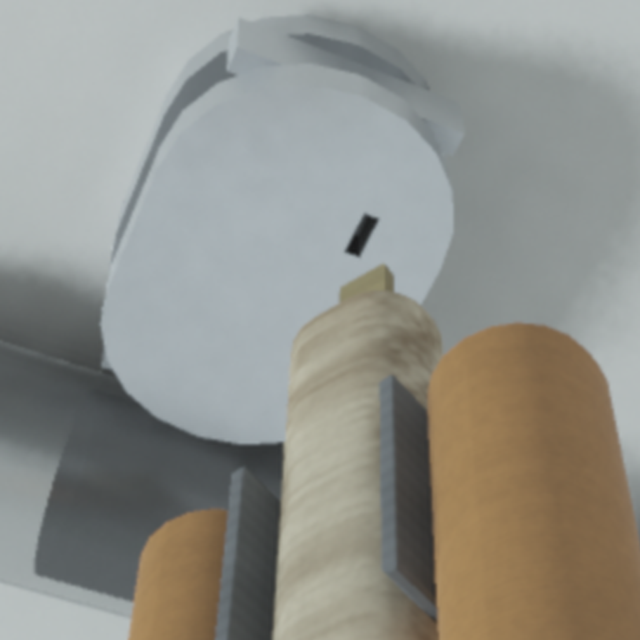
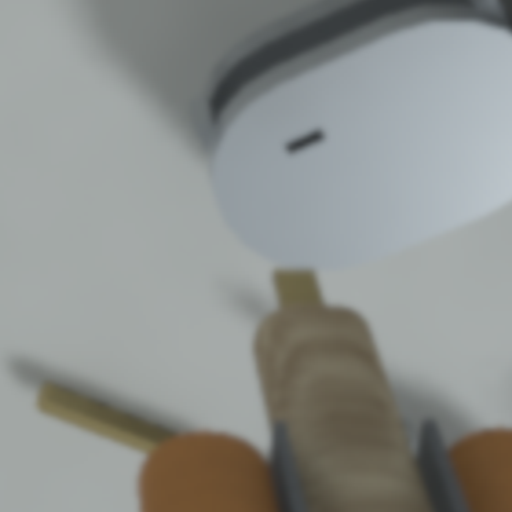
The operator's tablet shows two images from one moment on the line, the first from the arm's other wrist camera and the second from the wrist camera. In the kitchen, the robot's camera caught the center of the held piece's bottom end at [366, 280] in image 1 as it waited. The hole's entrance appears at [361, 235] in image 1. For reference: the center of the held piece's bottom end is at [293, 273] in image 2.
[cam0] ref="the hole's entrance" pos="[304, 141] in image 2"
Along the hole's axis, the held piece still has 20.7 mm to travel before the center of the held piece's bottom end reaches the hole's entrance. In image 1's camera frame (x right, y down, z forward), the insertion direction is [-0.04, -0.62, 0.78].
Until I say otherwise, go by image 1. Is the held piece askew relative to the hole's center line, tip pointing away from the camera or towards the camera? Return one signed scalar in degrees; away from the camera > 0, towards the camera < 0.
1
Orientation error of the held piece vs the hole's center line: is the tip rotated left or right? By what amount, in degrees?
right, 2 degrees
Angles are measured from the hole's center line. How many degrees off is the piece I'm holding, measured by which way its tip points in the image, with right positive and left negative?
2°
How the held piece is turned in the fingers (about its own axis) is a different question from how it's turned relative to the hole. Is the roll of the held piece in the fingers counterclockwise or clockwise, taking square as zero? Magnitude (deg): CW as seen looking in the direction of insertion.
clockwise, 4 degrees
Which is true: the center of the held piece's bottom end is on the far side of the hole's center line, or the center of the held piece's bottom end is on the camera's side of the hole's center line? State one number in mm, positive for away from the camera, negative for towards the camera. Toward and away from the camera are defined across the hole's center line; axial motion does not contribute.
-7.9
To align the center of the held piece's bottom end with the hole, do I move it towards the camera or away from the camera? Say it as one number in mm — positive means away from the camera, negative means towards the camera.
7.9
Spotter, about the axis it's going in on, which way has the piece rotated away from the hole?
Clockwise
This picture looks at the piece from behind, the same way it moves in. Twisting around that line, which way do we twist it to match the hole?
Counterclockwise.
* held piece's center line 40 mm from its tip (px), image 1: [366, 554]
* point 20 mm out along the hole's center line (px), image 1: [368, 341]
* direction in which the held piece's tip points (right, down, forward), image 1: [0.00, -0.60, 0.80]
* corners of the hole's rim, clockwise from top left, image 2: [283, 144], [320, 128], [326, 138], [289, 154]
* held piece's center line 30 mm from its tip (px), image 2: [345, 462]
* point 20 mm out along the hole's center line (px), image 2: [333, 229]
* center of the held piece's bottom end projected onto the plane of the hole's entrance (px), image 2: [268, 180]
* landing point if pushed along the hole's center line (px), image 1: [359, 173]
